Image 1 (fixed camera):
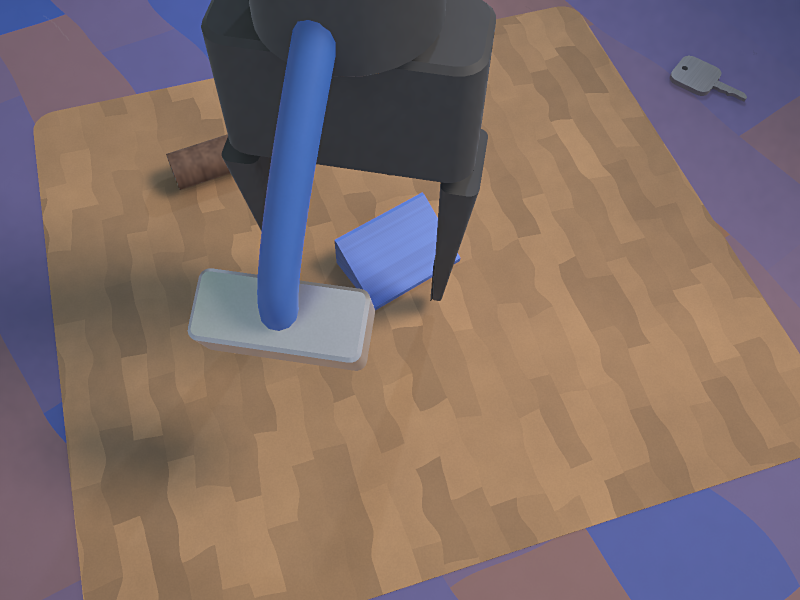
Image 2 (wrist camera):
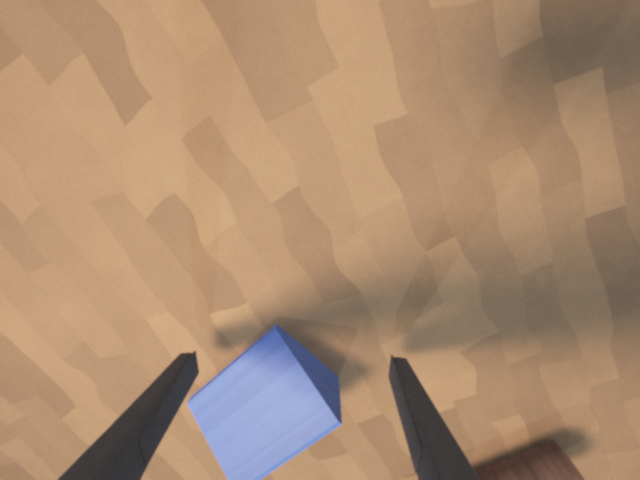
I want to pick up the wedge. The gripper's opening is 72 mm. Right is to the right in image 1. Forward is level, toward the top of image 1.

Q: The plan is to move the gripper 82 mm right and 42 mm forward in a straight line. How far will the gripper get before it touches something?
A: About 24 mm
